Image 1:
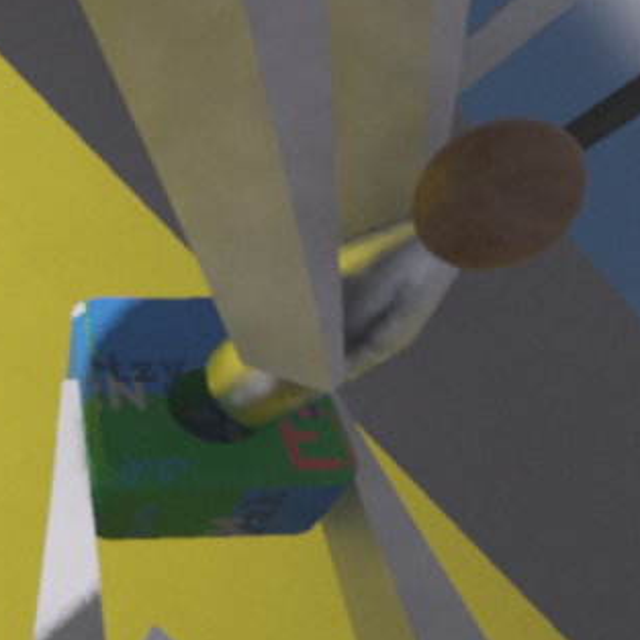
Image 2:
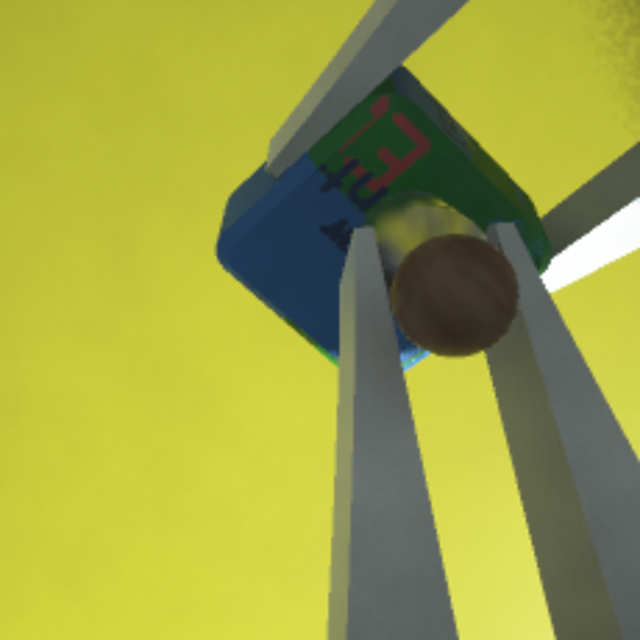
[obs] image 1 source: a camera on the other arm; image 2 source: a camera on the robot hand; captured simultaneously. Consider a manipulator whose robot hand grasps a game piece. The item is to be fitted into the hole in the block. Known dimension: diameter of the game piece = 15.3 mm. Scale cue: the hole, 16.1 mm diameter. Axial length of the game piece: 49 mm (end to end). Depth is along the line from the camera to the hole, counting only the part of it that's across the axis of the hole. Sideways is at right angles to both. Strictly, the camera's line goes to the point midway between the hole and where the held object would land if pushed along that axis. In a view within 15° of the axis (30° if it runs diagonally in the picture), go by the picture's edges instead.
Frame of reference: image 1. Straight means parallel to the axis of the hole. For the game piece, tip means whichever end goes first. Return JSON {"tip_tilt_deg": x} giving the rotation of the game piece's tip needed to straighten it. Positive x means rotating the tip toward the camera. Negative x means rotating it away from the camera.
{"tip_tilt_deg": 7}
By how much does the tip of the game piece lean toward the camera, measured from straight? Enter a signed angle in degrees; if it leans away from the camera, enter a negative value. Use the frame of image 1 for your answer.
-7°
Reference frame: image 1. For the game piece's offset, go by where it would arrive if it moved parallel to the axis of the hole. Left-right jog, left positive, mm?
3.7 mm
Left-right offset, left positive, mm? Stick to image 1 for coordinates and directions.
-3.7 mm
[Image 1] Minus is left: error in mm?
3.7 mm
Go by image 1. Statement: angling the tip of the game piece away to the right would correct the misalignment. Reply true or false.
true
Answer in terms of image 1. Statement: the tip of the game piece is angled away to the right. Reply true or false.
false
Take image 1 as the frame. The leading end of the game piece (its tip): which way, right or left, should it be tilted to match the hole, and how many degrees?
Right, 18°
